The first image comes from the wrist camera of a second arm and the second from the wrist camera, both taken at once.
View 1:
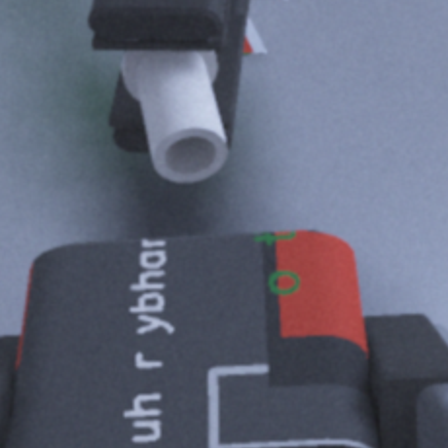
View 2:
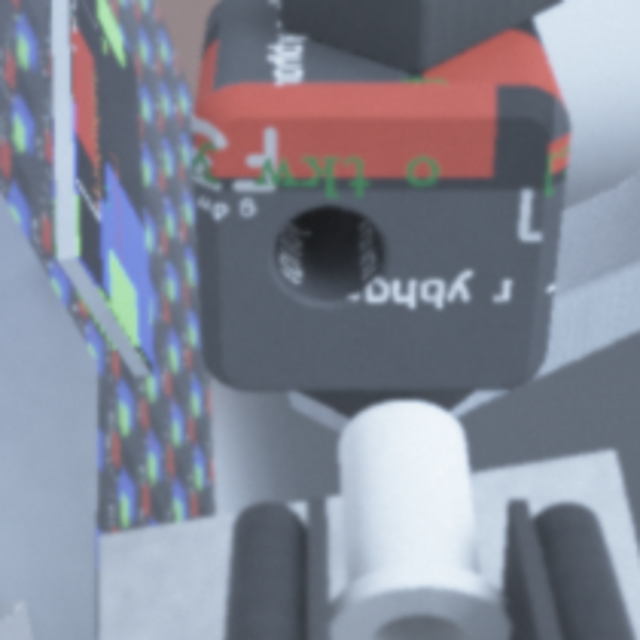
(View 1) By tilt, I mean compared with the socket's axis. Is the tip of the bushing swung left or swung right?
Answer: It's swung right.
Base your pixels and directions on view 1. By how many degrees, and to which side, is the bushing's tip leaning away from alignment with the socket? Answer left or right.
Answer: 10 degrees, right
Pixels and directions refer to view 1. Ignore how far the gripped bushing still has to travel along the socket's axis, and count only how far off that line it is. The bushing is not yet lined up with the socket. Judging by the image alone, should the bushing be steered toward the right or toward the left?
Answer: Toward the right
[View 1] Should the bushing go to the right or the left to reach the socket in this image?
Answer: The right
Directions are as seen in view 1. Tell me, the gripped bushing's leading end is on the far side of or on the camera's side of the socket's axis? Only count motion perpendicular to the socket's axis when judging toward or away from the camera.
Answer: camera's side
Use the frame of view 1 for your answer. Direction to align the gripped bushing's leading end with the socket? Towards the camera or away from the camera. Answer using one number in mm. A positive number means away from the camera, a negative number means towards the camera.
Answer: +6
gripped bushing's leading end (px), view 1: x=190, y=155
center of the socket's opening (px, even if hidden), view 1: x=208, y=344
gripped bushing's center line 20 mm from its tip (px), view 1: x=169, y=68
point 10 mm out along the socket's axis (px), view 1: x=208, y=284
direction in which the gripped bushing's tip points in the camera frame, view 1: [0.20, 0.76, -0.62]
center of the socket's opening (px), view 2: x=328, y=257
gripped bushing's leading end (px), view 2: x=401, y=444
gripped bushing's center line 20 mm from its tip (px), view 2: x=417, y=632
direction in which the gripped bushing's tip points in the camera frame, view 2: [-0.01, -0.67, 0.74]
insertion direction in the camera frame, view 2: [-0.01, -0.54, 0.84]
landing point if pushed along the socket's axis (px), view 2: x=384, y=273
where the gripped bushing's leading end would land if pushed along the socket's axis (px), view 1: x=188, y=318
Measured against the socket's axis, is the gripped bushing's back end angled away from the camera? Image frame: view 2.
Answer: yes
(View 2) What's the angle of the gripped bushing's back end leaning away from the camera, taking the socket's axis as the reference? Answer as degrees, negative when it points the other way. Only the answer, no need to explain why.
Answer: +10
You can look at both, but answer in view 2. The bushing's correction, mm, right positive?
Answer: -6 mm
